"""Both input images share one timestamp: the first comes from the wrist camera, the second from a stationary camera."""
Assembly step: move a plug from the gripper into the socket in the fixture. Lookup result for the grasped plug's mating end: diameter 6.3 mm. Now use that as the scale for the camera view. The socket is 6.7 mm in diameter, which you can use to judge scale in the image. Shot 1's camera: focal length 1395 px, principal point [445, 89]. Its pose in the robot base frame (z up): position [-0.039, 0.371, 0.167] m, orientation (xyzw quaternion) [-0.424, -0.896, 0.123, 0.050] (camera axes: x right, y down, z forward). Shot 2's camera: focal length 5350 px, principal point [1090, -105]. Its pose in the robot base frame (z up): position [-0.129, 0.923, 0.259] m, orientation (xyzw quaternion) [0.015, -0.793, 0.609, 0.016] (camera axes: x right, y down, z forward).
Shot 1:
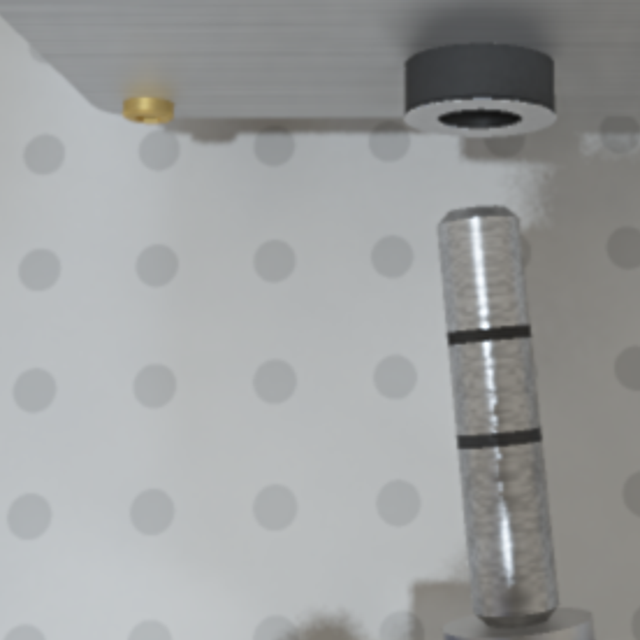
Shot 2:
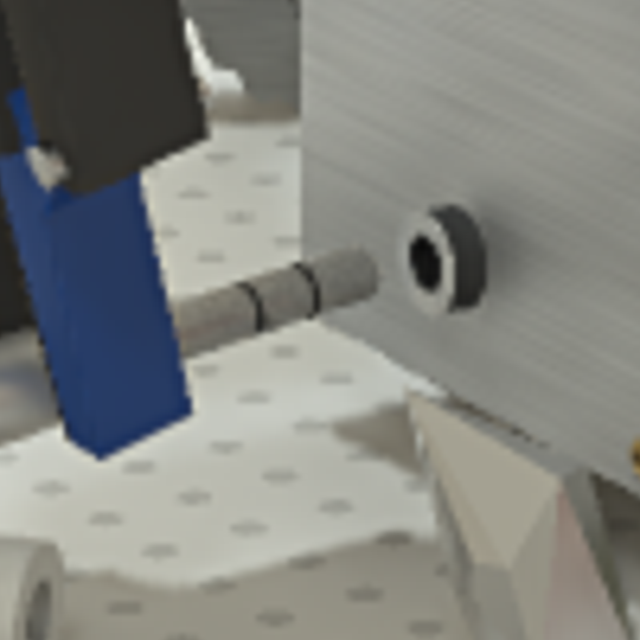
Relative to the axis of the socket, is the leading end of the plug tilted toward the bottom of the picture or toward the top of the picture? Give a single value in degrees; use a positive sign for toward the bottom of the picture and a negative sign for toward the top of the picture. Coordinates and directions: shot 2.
-6
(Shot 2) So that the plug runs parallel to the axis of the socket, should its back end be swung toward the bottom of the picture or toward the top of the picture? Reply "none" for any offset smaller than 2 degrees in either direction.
Up
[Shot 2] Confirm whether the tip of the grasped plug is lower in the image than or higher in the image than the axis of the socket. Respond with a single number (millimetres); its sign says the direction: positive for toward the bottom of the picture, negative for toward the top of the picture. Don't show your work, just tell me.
-0.7
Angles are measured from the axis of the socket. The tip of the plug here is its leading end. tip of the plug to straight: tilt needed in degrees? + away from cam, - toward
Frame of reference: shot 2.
-3°
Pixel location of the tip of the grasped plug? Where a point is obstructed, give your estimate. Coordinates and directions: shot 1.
[476, 209]
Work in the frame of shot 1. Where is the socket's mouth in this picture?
[480, 118]
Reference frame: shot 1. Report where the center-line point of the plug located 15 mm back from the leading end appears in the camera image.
[496, 409]
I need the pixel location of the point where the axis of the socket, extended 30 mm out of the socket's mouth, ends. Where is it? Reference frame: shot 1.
[482, 519]
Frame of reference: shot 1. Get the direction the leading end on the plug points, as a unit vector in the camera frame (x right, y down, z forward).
[-0.09, -0.98, 0.19]
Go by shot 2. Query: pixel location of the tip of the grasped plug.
[368, 268]
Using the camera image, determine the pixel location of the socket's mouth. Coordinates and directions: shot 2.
[426, 263]
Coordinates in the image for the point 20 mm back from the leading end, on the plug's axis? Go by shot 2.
[221, 318]
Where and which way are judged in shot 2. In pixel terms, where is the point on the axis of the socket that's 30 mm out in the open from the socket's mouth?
[191, 311]
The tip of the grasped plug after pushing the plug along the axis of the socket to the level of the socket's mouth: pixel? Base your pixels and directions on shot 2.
[424, 257]
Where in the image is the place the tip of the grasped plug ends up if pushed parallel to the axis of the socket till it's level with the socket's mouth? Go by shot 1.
[476, 116]
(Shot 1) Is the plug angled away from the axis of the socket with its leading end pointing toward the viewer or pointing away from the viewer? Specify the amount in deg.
Toward, 4 degrees
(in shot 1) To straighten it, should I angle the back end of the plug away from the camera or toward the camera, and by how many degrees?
Toward the camera, 4 degrees
